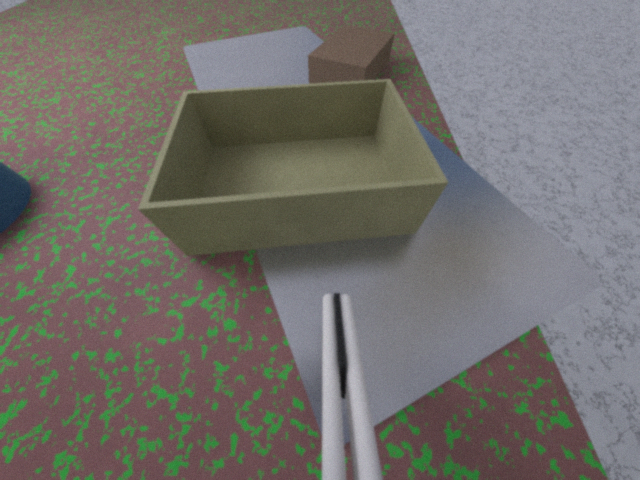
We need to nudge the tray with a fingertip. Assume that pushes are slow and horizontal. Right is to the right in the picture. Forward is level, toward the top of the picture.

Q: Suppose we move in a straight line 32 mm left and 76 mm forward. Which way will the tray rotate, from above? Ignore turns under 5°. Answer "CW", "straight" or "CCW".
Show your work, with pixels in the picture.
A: The push goes from (336, 306) to (283, 190).
In the picture, it goes mostly up.
The center of mass is at (297, 168). Projected to the push's height, it's at (295, 151).
The push's line passes left of the center of mass.
Pushing up, left of the center of mass, turns it clockwise.
Answer: CW
